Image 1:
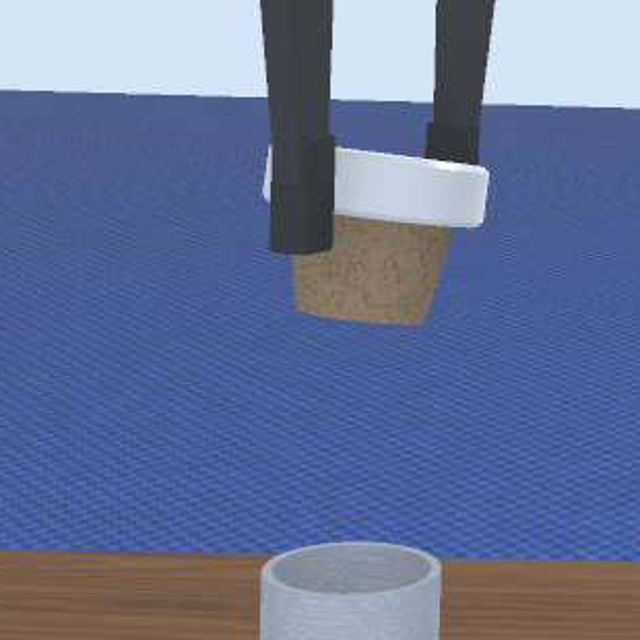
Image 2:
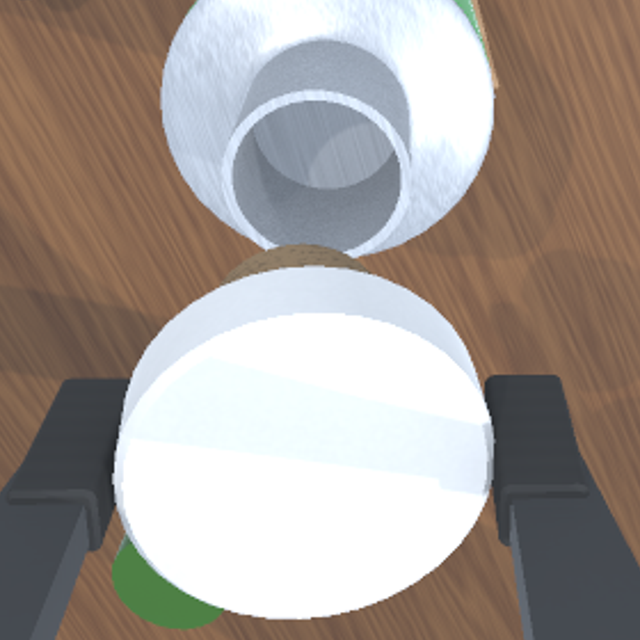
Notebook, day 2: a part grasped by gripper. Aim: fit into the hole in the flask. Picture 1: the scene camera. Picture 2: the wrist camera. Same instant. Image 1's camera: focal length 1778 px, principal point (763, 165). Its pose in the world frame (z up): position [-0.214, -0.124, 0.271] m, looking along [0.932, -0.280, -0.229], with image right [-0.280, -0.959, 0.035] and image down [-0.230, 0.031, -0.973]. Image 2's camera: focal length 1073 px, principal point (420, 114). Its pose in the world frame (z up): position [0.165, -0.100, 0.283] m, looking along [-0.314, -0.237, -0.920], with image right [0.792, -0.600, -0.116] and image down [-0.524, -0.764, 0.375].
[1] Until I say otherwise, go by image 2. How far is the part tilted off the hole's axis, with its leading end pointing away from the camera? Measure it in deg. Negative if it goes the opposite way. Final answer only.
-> -1.2
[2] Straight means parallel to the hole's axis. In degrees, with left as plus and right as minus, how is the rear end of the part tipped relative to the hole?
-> -7.1°
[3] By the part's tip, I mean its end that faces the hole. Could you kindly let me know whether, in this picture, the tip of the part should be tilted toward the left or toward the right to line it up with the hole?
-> The tip should be tilted toward the right.
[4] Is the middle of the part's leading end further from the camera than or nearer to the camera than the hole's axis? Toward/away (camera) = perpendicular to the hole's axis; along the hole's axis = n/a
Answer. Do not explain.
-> nearer
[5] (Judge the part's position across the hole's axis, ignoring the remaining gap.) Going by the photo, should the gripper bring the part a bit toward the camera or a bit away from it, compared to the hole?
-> A bit away from the camera, 0.6 mm.
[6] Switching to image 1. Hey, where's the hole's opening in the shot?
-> (352, 568)
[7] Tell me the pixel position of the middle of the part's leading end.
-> (360, 315)
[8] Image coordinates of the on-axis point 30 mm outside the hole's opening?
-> (357, 405)
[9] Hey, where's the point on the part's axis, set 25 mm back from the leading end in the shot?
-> (378, 176)
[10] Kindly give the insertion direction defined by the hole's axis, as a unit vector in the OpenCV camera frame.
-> [-0.05, 0.99, 0.09]
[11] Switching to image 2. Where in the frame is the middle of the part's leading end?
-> (298, 323)
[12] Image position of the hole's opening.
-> (317, 180)
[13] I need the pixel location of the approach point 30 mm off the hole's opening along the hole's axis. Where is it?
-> (302, 265)
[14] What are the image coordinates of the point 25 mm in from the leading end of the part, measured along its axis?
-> (307, 455)
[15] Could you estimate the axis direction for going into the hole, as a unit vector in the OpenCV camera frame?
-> [-0.02, -0.34, 0.94]
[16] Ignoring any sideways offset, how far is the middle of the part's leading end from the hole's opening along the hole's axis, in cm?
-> 4.62 cm
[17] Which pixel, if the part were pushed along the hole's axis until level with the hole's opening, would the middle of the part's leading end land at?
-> (321, 177)
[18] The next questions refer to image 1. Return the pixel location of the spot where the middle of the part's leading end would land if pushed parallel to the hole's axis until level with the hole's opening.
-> (352, 566)
